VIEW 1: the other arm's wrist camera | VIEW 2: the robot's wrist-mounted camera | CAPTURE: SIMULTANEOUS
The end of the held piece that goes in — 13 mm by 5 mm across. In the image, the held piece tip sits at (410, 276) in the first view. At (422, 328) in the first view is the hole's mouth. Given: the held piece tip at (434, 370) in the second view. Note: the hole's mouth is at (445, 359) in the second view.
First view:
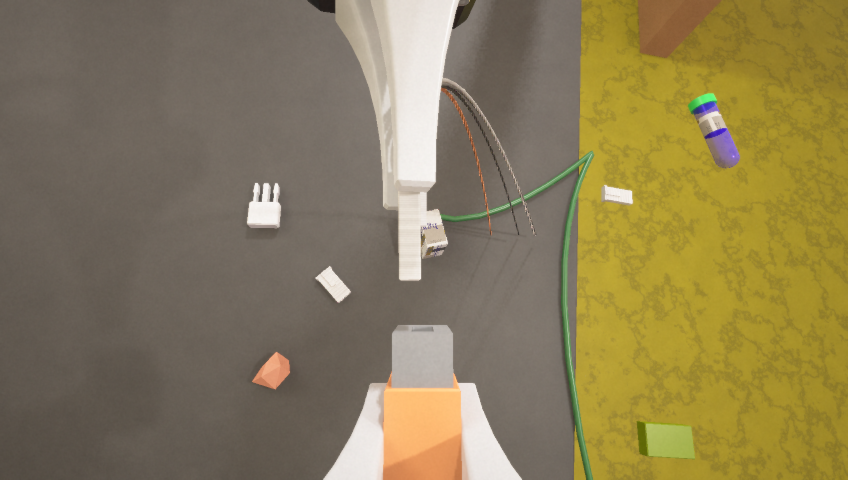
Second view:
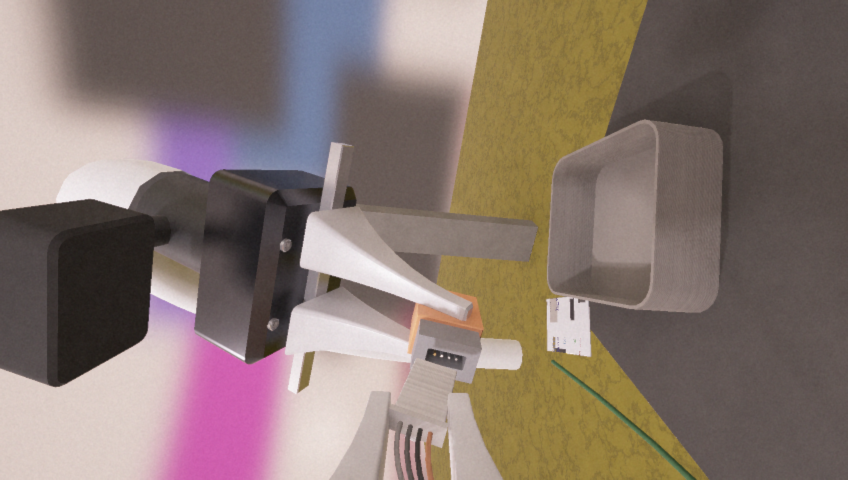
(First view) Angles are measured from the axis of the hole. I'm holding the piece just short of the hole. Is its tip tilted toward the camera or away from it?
Away from the camera.
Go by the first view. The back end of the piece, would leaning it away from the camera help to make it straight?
Yes
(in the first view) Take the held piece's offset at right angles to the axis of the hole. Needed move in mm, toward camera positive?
-4.2 mm
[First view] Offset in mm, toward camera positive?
4.2 mm
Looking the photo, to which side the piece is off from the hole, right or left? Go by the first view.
Left
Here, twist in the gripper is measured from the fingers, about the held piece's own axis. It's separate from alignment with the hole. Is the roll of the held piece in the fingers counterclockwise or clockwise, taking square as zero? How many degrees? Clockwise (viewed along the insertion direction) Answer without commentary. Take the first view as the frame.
Clockwise, 12°
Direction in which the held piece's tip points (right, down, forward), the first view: [0.01, 1.00, 0.04]
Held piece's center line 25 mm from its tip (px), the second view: (416, 423)
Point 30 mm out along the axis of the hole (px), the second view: (447, 420)
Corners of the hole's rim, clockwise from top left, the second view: (427, 347), (466, 356), (462, 370), (424, 361)
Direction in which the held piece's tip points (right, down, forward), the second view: [0.20, -0.20, 0.96]
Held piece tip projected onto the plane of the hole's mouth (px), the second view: (435, 348)
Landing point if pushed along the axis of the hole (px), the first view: (410, 330)
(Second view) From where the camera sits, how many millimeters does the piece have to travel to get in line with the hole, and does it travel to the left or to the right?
3.4 mm, to the right
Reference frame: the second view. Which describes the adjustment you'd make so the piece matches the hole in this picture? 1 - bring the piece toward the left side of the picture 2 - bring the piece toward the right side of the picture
2
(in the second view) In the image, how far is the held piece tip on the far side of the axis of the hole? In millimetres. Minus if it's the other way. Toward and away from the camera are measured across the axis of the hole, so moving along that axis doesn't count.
-3.9
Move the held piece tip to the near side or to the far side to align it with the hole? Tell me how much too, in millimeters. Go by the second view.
Far side, 3.9 mm
